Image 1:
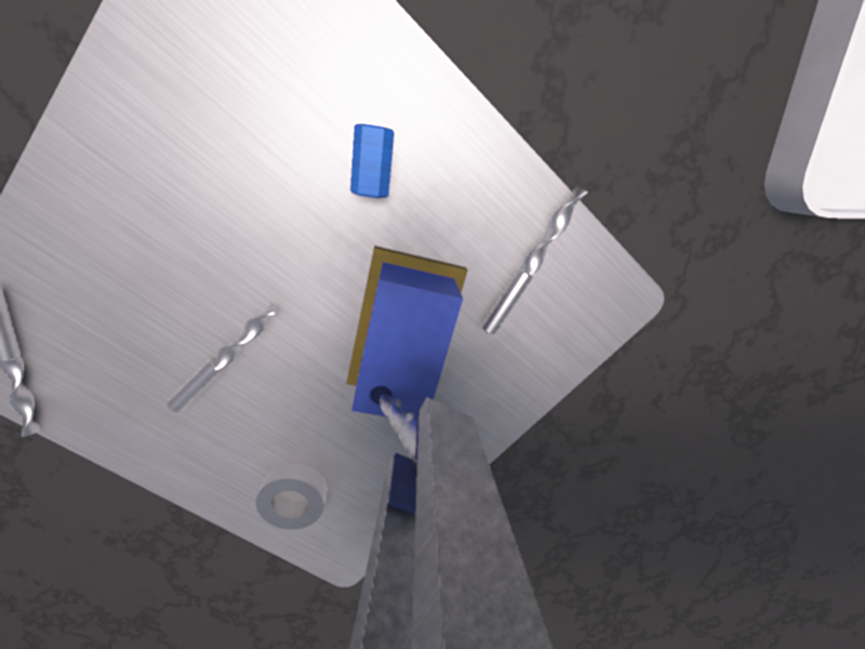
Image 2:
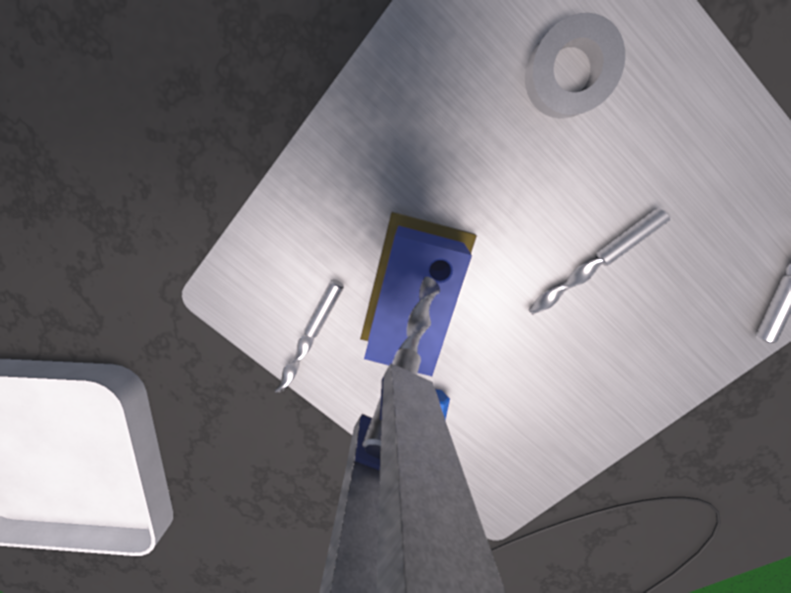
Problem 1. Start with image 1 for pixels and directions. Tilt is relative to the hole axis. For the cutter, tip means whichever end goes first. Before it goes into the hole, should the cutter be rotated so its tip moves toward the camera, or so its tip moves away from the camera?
It should be rotated so its tip moves toward the camera.

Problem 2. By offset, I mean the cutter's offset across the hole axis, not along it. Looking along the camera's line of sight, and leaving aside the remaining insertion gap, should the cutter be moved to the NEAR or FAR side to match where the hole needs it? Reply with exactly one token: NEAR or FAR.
FAR

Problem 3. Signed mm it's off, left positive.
-4 mm

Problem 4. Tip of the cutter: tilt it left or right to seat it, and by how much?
Right by 10°
